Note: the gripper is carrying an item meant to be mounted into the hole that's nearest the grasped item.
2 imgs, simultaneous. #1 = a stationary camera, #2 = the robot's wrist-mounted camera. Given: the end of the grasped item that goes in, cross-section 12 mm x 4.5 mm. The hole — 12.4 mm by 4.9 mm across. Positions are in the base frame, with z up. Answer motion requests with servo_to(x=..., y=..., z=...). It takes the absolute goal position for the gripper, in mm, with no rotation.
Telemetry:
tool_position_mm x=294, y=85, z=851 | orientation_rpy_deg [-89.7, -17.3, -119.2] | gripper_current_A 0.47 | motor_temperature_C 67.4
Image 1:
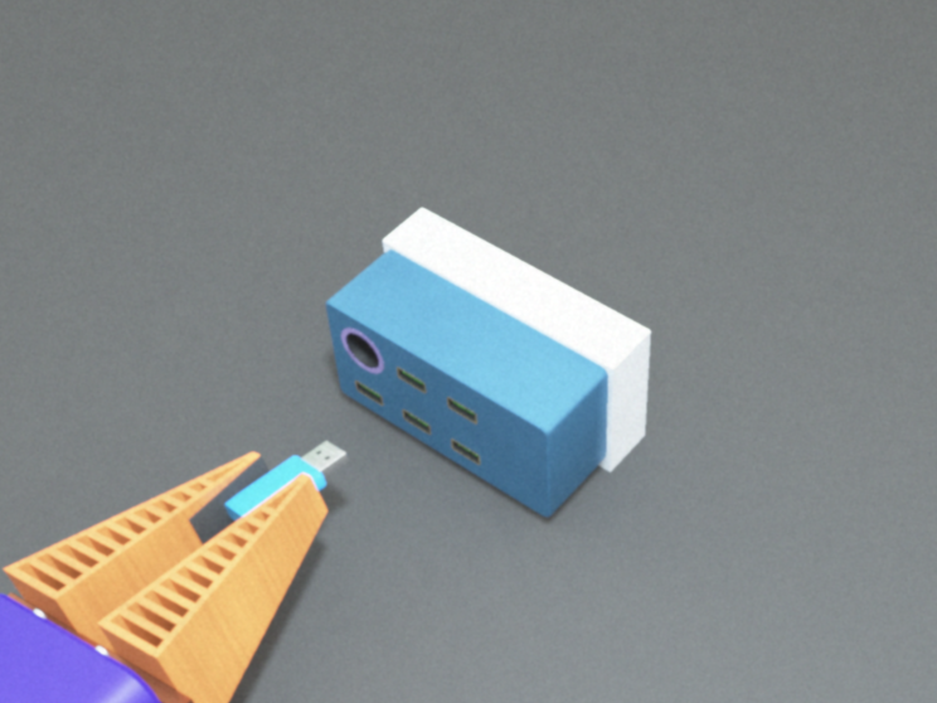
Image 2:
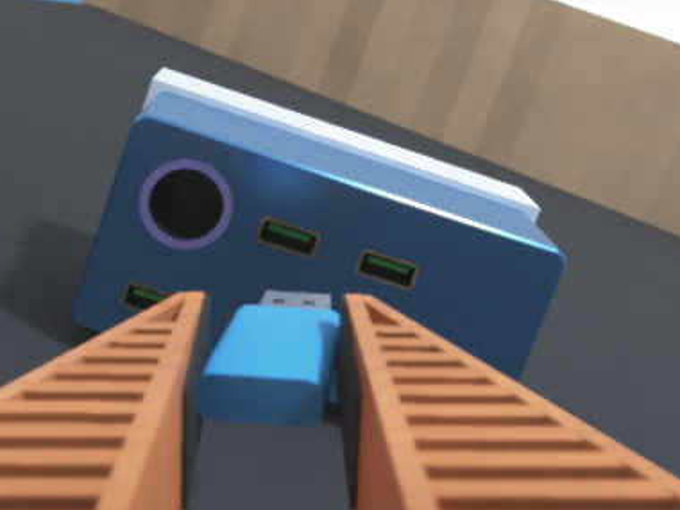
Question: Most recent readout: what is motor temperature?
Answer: 67.4 C
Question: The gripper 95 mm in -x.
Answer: servo_to(x=199, y=85, z=851)
